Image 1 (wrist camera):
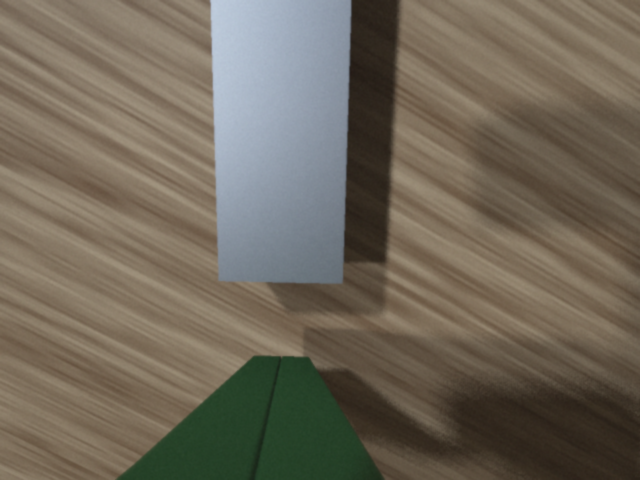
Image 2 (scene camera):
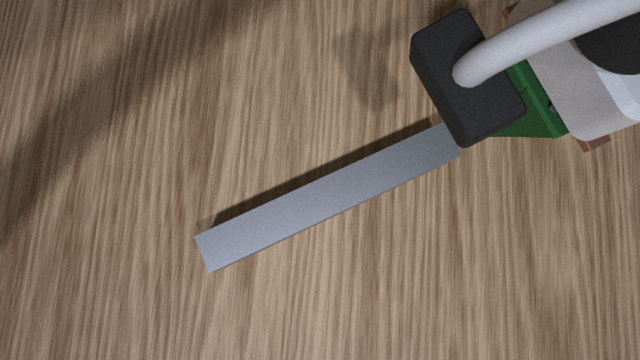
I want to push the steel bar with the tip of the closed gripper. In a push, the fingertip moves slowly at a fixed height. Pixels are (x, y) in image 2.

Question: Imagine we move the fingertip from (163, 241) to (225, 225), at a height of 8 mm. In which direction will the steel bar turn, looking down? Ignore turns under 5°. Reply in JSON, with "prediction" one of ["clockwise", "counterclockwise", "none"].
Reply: {"prediction": "none"}
